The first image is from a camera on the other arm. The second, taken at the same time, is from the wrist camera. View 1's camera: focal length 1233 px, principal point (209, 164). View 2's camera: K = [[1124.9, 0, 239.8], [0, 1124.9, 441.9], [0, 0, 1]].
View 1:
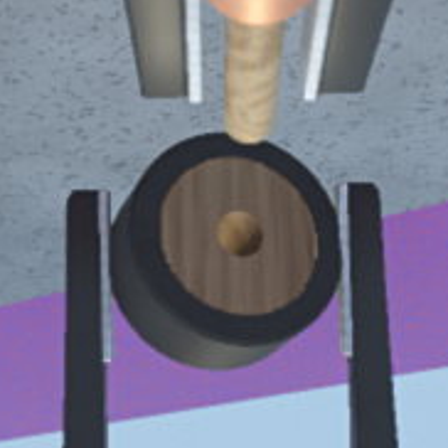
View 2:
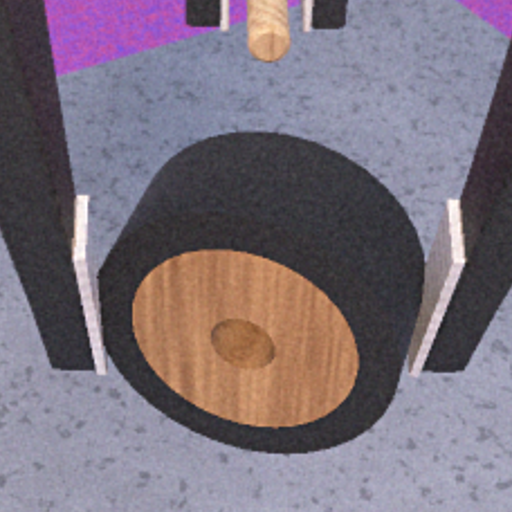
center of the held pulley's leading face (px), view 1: (240, 234)
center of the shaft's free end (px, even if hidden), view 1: (248, 122)
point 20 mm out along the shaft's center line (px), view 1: (245, 177)
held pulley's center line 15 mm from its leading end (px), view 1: (214, 261)
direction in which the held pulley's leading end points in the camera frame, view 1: [0.30, -0.39, -0.87]
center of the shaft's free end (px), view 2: (269, 46)
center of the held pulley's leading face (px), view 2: (279, 258)
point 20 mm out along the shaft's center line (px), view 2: (273, 117)
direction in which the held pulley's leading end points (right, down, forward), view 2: [0.29, -0.72, 0.63]
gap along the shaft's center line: 50.6 mm
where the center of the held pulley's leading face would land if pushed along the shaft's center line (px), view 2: (268, 55)
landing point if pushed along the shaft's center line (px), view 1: (247, 112)
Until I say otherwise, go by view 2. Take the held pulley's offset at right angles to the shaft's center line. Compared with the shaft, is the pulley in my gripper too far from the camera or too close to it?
It's too far from the camera.
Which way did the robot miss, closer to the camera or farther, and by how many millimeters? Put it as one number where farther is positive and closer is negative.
+1.6 mm
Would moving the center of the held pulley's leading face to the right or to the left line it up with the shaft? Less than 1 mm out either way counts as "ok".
ok
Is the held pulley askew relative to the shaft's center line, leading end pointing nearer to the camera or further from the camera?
further
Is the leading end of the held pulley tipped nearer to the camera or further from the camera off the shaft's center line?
further
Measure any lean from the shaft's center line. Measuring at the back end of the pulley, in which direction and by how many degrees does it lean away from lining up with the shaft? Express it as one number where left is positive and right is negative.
+17°
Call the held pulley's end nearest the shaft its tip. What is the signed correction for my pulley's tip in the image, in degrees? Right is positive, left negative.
-17°
